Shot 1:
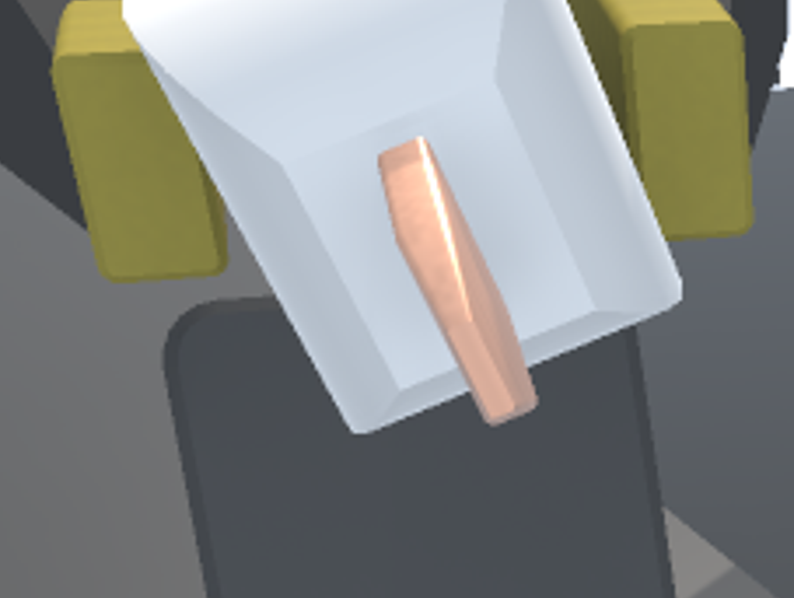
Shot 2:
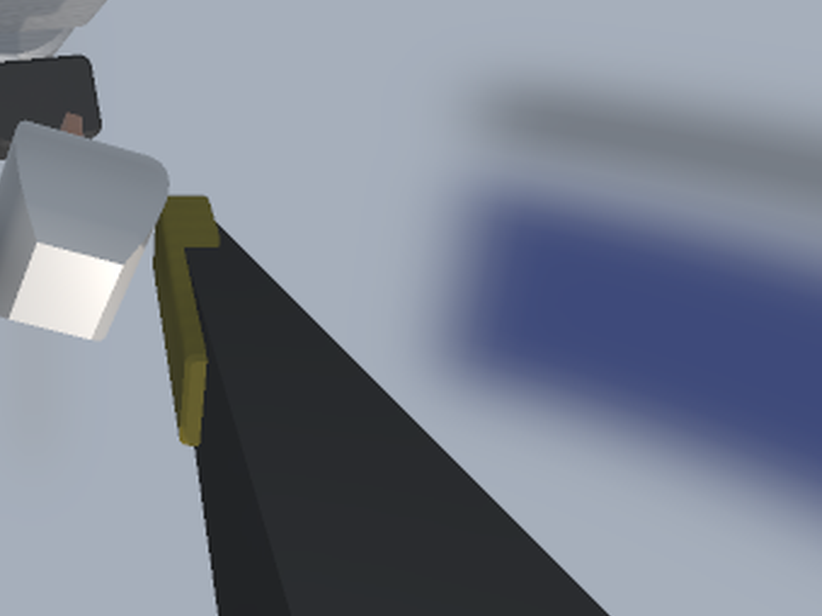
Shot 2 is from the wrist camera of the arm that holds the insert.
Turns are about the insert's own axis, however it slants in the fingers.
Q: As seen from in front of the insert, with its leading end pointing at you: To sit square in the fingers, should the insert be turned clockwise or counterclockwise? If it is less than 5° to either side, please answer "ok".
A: clockwise
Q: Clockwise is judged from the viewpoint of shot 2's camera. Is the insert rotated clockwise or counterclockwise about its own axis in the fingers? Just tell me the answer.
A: clockwise
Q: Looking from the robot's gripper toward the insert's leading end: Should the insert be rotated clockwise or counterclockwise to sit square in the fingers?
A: counterclockwise
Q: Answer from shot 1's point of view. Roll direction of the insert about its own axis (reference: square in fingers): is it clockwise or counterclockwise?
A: counterclockwise
